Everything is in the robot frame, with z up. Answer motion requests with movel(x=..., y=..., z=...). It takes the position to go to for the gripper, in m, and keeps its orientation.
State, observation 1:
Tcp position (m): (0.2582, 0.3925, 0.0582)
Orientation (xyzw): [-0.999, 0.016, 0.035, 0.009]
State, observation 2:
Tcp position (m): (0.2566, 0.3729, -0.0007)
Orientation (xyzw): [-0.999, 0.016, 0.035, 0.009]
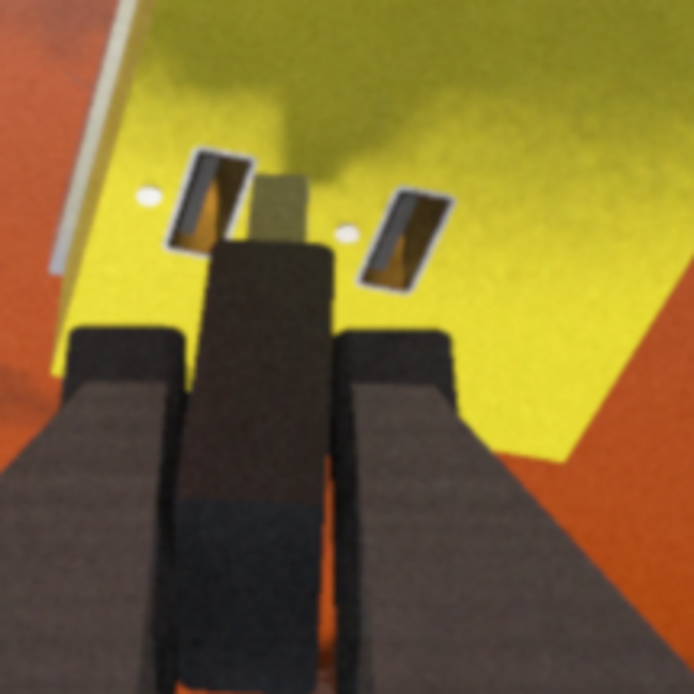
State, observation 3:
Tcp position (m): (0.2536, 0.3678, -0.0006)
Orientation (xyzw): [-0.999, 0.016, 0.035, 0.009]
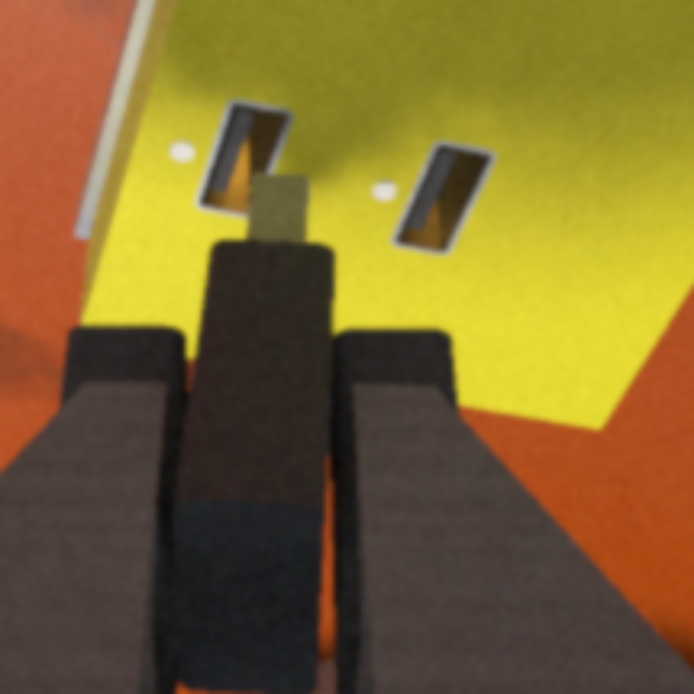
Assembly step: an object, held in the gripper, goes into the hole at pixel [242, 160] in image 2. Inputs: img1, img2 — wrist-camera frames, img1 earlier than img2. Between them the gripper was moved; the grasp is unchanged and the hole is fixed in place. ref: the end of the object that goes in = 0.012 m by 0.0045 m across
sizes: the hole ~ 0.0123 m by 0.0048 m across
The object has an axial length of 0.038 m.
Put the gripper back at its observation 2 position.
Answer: movel(x=0.2566, y=0.3729, z=-0.0007)
